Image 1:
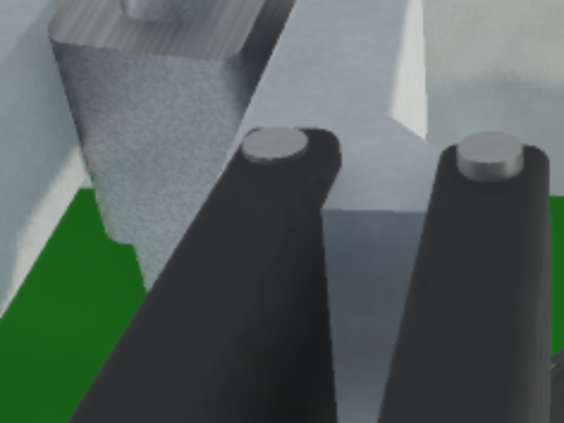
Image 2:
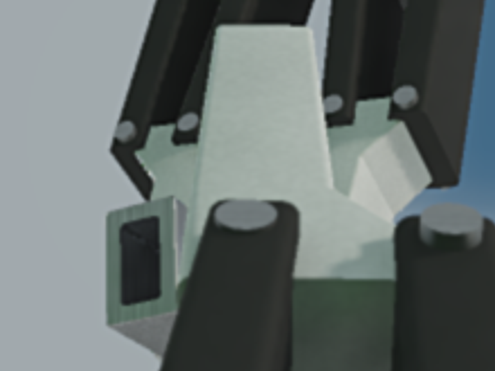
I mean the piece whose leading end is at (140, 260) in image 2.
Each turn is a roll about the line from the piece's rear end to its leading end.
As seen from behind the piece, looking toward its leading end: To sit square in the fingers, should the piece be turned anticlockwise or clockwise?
anticlockwise
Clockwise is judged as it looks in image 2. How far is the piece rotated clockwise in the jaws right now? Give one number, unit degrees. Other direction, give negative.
-8
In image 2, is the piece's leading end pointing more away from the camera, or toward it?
toward
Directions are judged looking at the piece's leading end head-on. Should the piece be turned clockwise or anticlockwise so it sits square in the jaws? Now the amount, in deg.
clockwise, 8°
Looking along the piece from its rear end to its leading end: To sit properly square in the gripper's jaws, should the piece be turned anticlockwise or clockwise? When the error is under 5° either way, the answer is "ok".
anticlockwise
